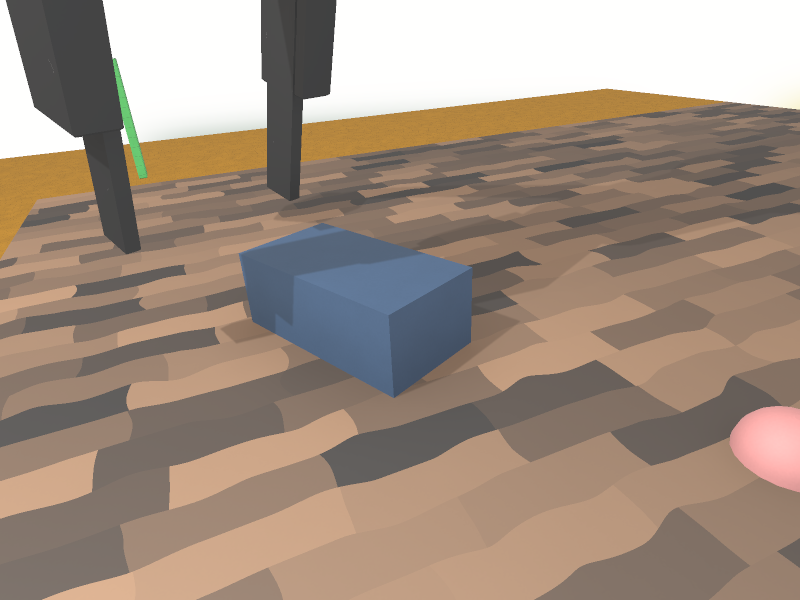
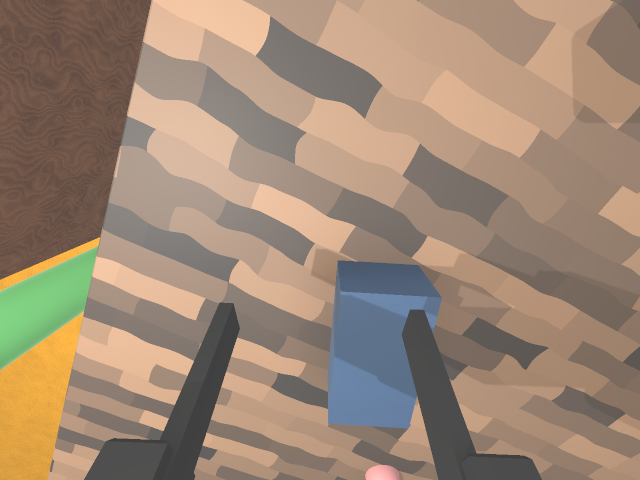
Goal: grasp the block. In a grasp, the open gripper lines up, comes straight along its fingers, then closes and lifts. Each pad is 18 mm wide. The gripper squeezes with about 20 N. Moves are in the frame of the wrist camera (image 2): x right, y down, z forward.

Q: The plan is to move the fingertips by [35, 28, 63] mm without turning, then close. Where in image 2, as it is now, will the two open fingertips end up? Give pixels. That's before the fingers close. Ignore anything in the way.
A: [317, 329] and [427, 333]

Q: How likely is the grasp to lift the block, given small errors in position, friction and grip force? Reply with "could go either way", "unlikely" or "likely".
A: likely
